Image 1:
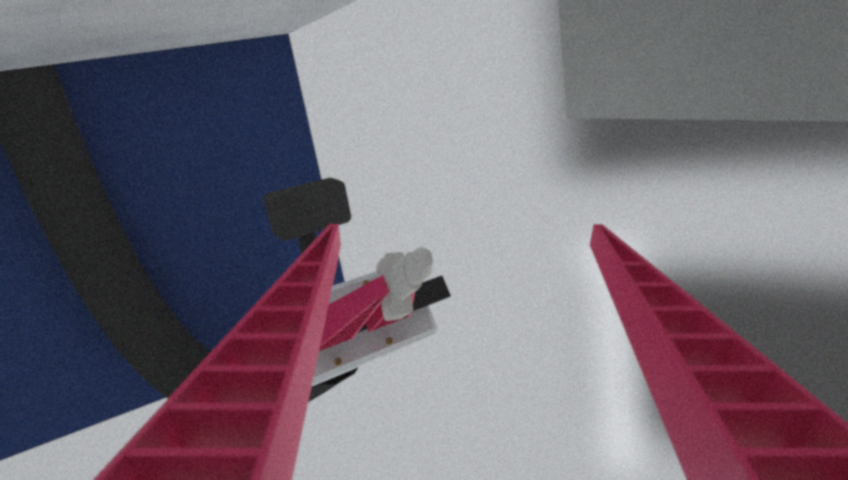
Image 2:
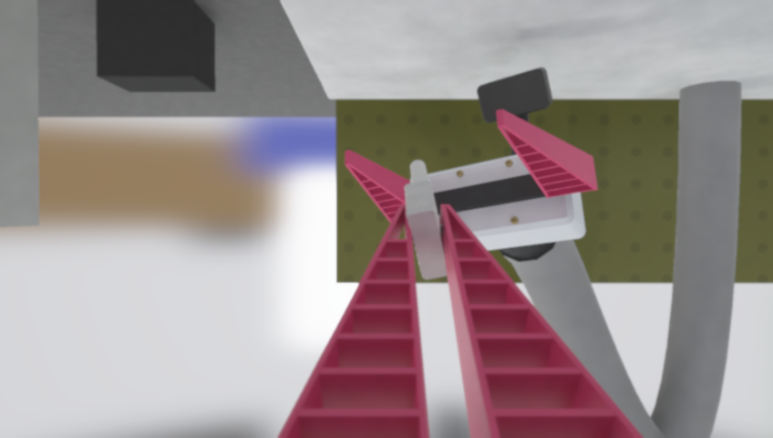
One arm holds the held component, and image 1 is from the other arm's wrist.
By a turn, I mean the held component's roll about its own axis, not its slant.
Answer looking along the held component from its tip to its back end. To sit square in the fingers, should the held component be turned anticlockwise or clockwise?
anticlockwise
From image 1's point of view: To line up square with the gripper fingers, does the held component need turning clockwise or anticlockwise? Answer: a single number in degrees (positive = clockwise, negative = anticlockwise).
-13.5
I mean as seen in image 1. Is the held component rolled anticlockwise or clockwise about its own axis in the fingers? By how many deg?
clockwise, 13.5°
